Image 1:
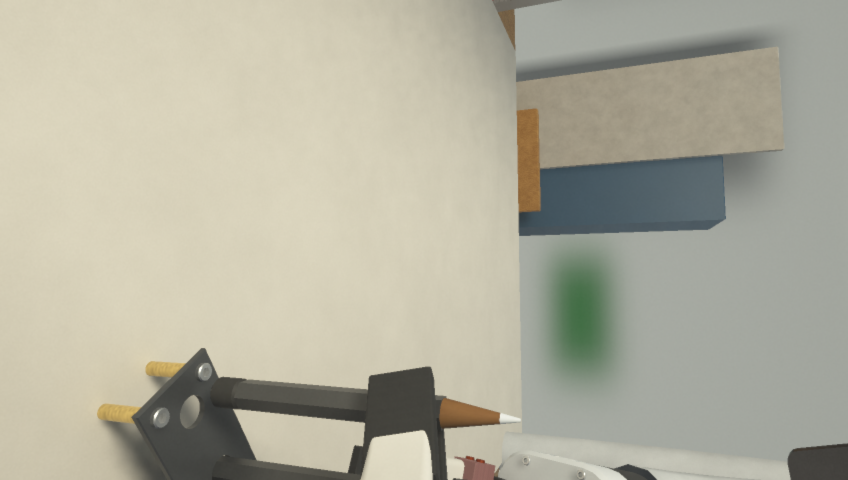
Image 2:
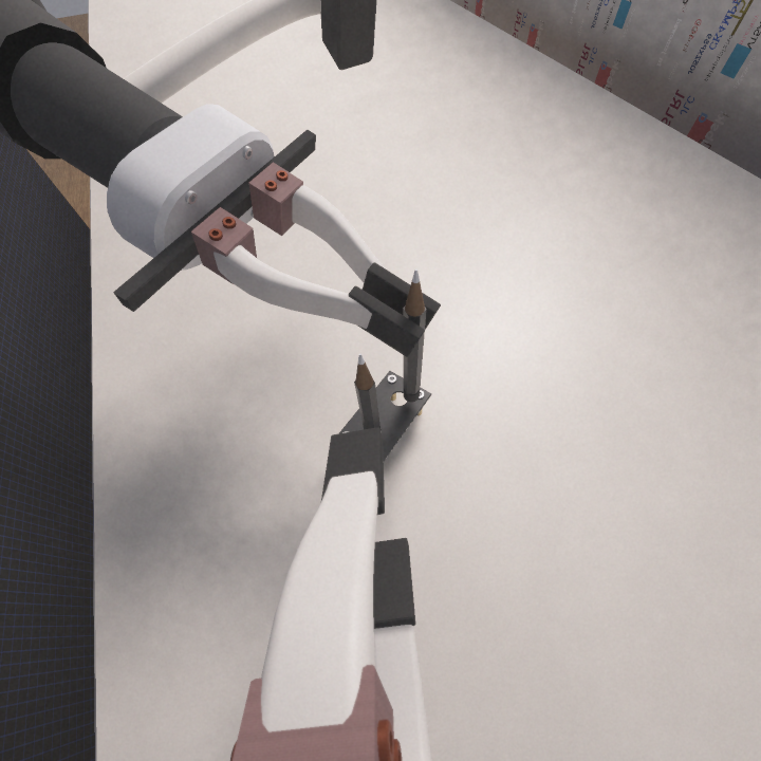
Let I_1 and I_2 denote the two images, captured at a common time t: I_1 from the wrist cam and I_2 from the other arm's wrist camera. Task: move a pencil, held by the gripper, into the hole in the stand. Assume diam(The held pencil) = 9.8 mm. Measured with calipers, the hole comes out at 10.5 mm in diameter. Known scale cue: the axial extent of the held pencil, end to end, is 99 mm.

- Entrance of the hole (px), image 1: (192, 411)
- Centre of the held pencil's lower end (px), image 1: (218, 391)
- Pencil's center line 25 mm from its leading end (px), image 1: (284, 397)
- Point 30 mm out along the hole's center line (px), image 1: (269, 419)
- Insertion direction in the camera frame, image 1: [-0.94, 0.03, 0.35]
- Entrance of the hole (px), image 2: (399, 398)
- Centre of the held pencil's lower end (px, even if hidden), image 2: (411, 395)
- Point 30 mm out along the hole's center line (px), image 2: (398, 370)
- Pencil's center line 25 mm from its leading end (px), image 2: (412, 373)
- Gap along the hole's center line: 6.2 mm
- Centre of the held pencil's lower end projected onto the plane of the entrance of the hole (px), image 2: (411, 400)
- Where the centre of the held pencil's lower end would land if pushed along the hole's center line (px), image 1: (203, 390)
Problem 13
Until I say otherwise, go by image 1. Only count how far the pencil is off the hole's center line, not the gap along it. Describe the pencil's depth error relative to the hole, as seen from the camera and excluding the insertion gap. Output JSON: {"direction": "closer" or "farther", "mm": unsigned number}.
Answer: {"direction": "farther", "mm": 2.9}
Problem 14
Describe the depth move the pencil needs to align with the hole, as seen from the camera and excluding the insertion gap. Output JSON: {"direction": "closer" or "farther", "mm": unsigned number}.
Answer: {"direction": "closer", "mm": 2.9}
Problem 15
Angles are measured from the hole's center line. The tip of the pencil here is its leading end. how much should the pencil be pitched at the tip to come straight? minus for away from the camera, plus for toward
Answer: -2°
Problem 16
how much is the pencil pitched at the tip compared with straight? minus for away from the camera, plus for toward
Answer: +2°
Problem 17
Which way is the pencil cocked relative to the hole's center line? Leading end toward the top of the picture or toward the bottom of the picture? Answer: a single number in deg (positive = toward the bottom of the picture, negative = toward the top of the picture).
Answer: 0
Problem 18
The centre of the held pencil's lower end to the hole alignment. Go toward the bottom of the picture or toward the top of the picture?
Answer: Down
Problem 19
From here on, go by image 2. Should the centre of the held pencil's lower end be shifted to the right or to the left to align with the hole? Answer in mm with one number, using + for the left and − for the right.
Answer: 7.3
